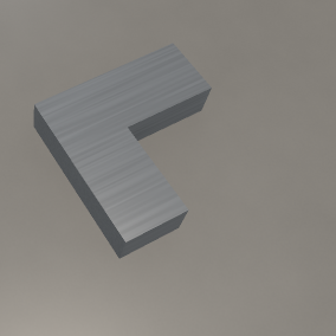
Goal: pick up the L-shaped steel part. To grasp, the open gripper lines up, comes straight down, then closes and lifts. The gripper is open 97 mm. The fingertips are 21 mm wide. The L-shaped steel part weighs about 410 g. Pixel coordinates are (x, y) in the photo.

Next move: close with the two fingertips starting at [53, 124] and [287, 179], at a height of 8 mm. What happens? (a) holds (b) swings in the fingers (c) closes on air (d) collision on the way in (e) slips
d
